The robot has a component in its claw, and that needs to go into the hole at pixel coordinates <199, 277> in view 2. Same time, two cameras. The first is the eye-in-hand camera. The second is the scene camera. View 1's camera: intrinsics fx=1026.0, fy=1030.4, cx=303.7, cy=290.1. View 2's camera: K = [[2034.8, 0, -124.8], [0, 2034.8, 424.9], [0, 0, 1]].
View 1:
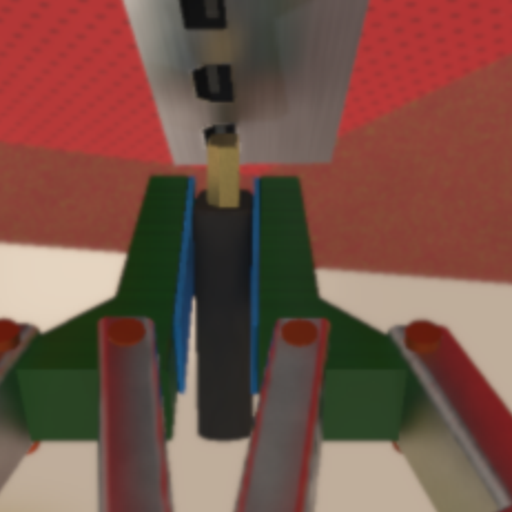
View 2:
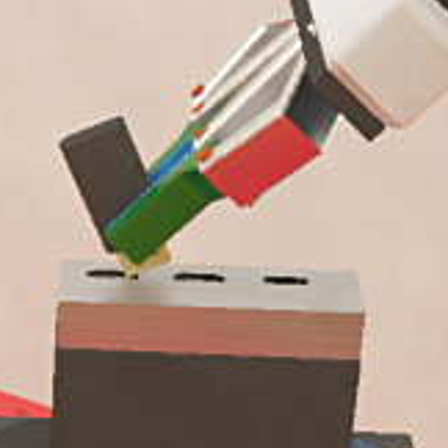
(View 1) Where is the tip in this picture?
(223, 139)

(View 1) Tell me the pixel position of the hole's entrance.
(213, 84)

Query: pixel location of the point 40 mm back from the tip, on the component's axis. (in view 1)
(226, 390)

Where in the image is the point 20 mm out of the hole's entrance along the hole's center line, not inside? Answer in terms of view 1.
(215, 229)

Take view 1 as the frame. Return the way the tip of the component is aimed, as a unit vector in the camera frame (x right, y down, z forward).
[0.01, -0.96, -0.28]

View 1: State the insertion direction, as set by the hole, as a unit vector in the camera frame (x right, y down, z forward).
[-0.03, -0.99, 0.15]

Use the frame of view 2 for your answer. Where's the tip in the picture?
(149, 266)

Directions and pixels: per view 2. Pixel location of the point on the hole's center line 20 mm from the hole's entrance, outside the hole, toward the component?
(204, 213)

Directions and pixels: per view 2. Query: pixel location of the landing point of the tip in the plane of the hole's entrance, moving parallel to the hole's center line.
(148, 276)

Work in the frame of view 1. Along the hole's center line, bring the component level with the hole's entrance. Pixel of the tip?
(223, 117)

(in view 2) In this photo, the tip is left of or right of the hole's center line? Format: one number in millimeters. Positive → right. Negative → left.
-14

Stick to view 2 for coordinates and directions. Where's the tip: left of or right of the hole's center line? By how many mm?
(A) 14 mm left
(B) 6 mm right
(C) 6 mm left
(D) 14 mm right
A

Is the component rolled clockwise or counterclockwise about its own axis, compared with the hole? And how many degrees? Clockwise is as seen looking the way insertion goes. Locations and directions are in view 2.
0°
